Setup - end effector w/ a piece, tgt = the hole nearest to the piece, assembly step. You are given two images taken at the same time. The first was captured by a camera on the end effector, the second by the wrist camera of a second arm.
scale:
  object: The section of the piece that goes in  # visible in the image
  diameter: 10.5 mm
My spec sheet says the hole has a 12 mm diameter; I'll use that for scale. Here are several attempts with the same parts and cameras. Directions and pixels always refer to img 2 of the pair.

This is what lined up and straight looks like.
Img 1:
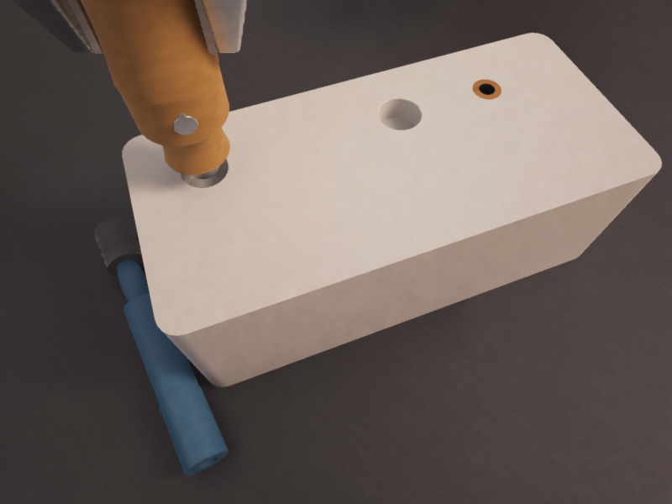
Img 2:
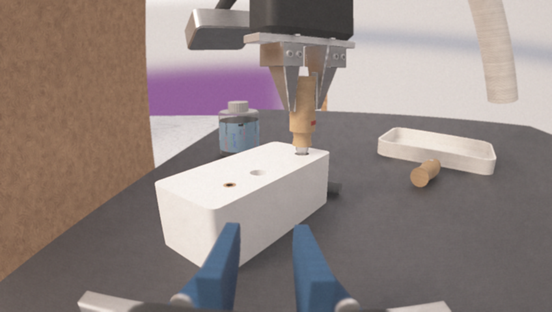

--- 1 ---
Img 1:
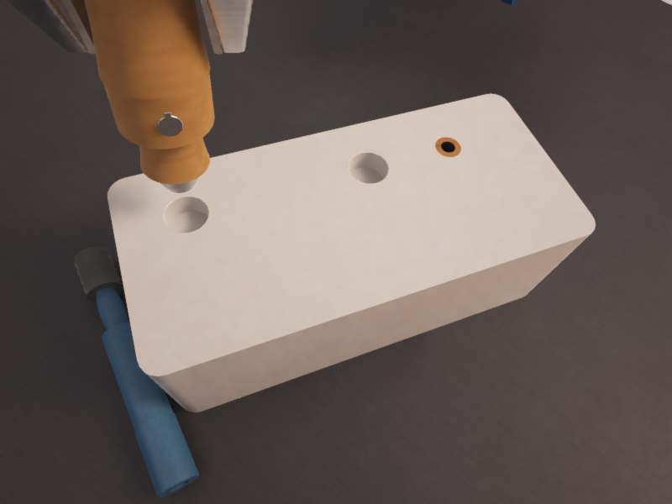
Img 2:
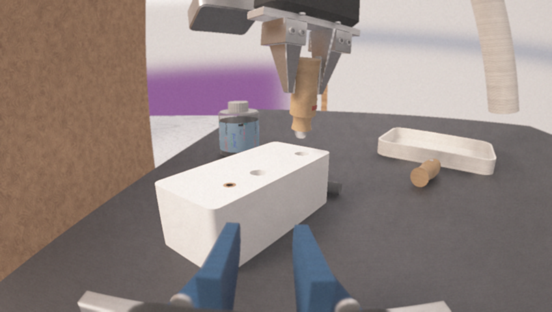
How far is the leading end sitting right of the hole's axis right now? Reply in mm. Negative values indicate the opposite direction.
-1.2
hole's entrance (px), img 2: (301, 153)
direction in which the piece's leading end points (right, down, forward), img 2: [-0.05, 0.90, 0.43]
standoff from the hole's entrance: 14.4 mm
